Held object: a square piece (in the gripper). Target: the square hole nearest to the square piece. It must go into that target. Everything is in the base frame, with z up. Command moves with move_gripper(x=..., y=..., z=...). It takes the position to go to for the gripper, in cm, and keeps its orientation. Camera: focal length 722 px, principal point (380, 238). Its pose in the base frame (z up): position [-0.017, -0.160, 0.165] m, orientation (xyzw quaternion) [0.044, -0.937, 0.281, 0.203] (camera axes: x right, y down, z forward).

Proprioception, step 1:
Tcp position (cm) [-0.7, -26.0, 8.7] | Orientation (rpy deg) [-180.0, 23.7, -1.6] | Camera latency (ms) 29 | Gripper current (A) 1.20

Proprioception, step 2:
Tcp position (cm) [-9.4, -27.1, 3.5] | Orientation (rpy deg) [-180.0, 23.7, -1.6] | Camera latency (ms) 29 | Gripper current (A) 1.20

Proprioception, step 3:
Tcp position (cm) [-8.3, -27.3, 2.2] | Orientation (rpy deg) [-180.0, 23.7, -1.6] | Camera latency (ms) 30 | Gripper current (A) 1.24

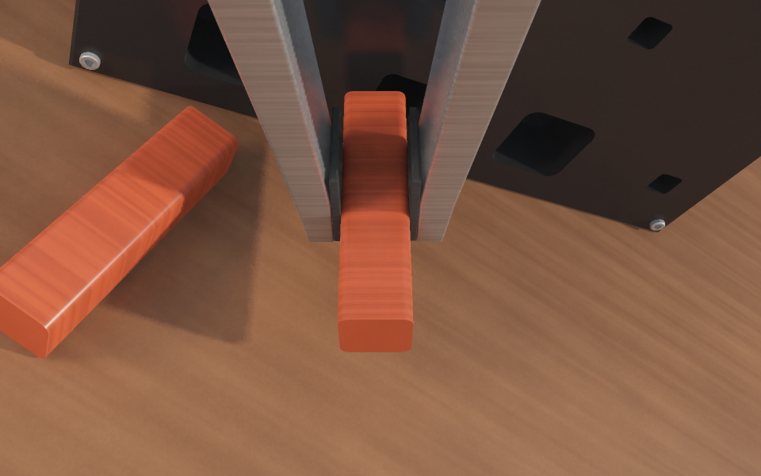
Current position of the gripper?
[-8.3, -27.3, 2.2]
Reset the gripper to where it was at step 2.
move_gripper(x=-9.4, y=-27.1, z=3.5)
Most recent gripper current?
1.24 A
